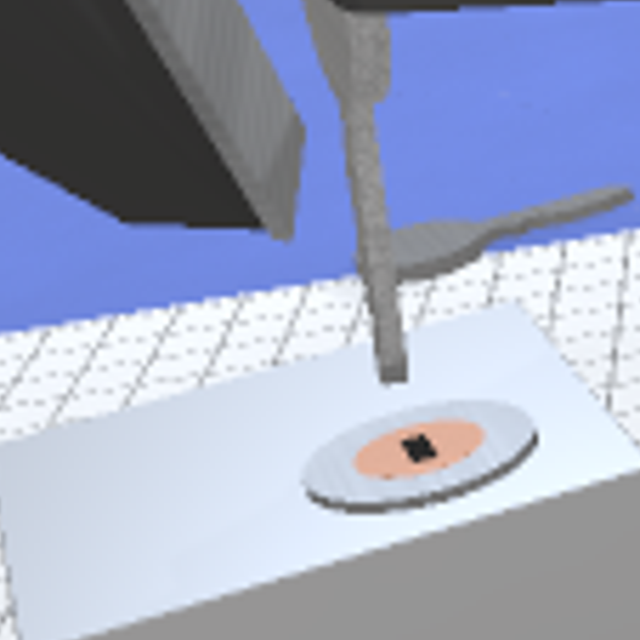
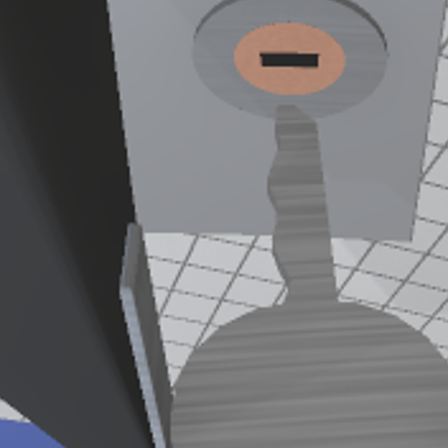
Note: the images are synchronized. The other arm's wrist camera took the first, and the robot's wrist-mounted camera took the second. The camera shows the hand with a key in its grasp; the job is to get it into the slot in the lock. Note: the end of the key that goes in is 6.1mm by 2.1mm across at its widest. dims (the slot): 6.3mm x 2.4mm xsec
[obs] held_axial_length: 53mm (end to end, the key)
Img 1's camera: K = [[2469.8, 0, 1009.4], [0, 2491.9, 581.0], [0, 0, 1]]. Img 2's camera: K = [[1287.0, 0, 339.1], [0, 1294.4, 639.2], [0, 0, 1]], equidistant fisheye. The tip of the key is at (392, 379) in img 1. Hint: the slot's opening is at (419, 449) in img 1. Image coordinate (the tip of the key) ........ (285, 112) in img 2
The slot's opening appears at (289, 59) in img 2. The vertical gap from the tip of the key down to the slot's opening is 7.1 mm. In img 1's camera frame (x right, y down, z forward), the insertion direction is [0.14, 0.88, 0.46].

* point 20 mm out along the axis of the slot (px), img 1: (362, 240)
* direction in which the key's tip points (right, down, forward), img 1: [-0.01, 0.85, 0.53]
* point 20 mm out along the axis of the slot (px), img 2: (279, 205)
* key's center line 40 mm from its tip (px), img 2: (318, 428)
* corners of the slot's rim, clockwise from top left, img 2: (260, 51), (318, 53), (318, 67), (260, 65)
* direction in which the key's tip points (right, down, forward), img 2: [-0.10, -0.92, 0.37]
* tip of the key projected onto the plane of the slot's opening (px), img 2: (289, 63)
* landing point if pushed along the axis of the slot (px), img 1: (412, 451)
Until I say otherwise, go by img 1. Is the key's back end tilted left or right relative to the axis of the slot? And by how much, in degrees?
right, 6.4°
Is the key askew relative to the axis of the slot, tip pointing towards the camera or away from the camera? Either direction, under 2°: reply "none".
away
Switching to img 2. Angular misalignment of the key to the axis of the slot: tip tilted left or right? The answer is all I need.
left
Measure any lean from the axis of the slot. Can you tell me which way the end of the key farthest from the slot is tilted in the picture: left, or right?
Right
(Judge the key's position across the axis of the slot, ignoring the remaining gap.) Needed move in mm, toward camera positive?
0.7 mm
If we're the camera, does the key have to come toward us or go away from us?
toward us
